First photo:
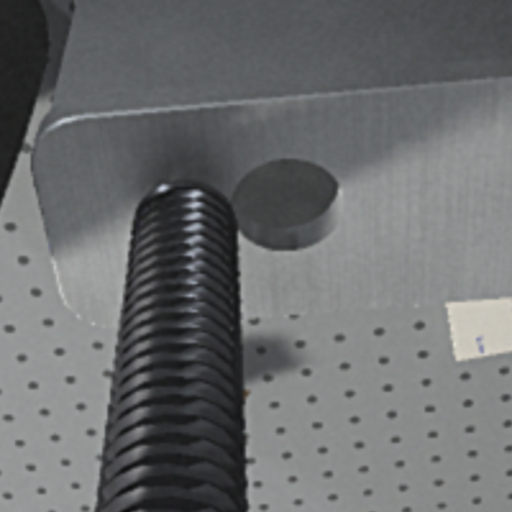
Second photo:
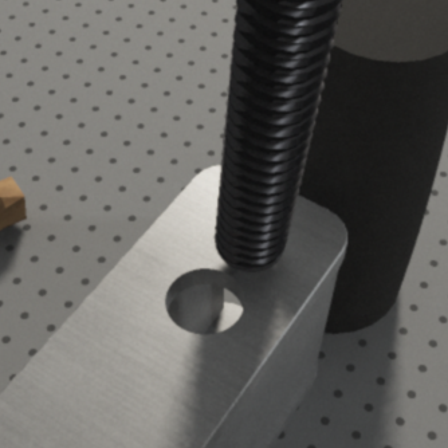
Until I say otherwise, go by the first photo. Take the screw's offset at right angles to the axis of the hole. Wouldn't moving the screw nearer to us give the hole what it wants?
No
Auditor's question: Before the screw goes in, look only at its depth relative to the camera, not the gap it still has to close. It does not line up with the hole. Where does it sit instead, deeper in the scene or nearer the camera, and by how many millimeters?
Nearer the camera, 0.9 mm
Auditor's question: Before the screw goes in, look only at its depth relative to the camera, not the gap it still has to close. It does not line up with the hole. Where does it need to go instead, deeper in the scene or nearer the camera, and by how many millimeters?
Deeper in the scene, 0.9 mm
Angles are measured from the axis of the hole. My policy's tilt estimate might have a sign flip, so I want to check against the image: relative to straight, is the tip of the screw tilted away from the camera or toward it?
The tip is tilted away from the camera.
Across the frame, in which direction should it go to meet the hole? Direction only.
right
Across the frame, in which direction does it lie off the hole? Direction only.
left
